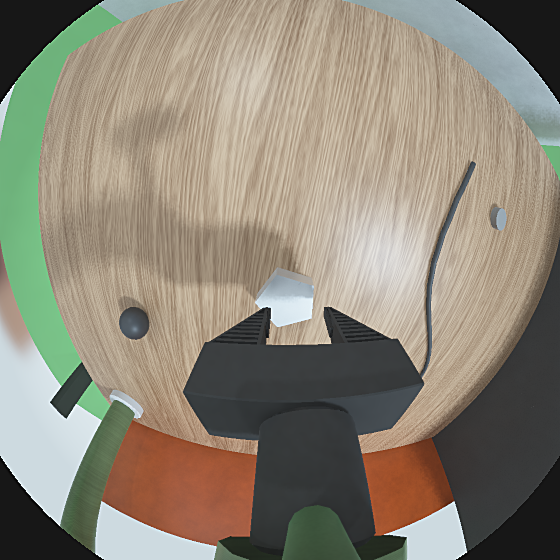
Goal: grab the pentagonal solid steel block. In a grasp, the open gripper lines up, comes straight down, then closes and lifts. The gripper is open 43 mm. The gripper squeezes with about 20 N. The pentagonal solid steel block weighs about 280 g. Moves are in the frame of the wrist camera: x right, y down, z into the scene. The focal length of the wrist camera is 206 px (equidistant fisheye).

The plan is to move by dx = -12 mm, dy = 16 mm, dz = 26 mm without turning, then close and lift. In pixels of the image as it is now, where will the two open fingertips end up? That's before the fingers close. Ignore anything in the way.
[259, 324] and [305, 324]

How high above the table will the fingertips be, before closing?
21 mm

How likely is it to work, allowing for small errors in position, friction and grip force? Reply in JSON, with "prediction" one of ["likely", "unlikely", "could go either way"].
{"prediction": "unlikely"}

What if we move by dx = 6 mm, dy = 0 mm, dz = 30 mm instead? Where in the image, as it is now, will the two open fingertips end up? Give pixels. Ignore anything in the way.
[279, 306] and [323, 306]

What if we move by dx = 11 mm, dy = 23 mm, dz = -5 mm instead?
[284, 340] and [336, 339]

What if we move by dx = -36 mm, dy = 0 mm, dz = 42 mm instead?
[237, 305] and [279, 305]

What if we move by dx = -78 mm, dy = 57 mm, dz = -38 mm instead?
[169, 387] and [220, 396]

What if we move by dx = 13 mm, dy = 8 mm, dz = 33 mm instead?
[285, 314] and [329, 314]

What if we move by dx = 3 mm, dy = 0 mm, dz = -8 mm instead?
[274, 313] and [329, 312]

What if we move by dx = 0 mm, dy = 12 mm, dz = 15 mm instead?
[271, 322] and [319, 322]
